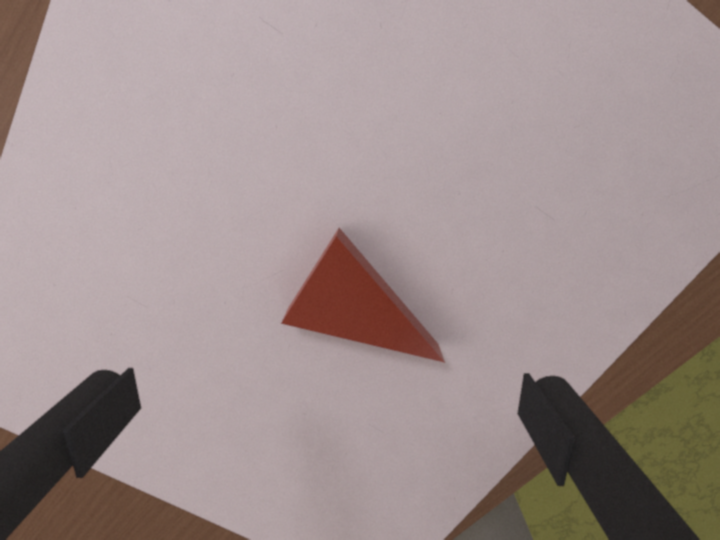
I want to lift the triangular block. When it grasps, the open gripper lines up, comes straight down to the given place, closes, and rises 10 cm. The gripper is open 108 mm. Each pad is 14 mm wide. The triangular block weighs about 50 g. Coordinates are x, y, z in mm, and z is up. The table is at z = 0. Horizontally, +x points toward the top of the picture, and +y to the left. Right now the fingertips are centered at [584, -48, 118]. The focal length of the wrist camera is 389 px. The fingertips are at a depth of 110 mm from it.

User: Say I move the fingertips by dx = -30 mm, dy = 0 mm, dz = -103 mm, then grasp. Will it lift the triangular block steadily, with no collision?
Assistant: Yes.

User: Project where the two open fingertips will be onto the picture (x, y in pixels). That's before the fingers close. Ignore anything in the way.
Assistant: [250, 322] and [443, 324]

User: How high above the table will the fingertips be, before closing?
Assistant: 14 mm

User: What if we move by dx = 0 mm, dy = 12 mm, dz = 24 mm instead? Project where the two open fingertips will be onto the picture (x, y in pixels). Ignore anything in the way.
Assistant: [30, 451] and [507, 459]

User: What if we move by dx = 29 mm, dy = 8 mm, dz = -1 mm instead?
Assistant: [91, 289] and [501, 294]

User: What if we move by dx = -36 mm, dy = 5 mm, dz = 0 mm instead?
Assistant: [144, 486] and [489, 492]

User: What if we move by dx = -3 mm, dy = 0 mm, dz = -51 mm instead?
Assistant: [208, 319] and [472, 322]

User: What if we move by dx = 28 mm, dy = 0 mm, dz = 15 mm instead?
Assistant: [79, 320] and [561, 326]

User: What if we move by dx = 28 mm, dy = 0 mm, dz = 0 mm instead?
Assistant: [119, 296] and [533, 301]

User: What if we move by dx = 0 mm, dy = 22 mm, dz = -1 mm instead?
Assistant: [64, 384] and [439, 389]
